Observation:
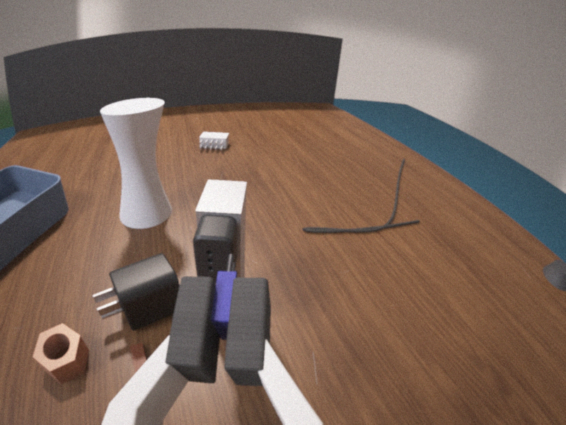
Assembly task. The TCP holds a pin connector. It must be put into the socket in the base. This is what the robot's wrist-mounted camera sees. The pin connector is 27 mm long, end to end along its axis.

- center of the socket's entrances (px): [210, 261]
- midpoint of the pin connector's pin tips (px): [233, 263]
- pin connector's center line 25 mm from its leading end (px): [226, 326]
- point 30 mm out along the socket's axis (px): [198, 309]
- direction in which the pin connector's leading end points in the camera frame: [0.00, -0.74, 0.67]
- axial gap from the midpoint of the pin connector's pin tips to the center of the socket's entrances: 25 mm
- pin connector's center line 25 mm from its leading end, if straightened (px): [225, 317]
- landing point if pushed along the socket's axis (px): [239, 224]
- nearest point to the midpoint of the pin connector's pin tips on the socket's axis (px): [200, 300]
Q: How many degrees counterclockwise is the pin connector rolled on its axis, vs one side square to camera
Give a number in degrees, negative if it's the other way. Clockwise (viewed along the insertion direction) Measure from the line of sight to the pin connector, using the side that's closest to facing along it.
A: 12
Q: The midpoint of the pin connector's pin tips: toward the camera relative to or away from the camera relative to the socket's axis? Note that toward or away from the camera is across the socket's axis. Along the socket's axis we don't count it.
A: toward
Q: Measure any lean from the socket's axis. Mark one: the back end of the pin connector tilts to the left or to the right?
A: right
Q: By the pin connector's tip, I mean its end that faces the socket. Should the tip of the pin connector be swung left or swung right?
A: It should be swung right.
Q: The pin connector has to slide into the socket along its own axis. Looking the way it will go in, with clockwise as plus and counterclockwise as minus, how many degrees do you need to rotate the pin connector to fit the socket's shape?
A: +6°
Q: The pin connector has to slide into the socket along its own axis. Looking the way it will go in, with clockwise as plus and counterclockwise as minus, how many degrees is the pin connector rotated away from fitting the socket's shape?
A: -6°
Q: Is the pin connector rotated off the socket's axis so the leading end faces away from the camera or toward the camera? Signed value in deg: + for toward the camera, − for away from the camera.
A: 13
